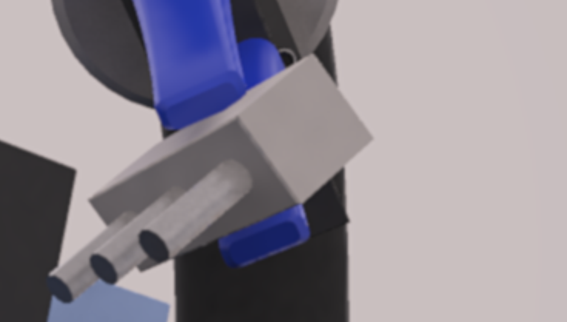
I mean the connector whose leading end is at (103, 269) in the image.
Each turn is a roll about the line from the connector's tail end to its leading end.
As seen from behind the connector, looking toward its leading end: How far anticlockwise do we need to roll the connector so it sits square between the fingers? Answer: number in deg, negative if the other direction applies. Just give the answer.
16
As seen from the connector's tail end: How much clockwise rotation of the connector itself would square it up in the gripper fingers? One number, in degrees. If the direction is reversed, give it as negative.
-16
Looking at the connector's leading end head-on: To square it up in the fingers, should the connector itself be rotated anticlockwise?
No
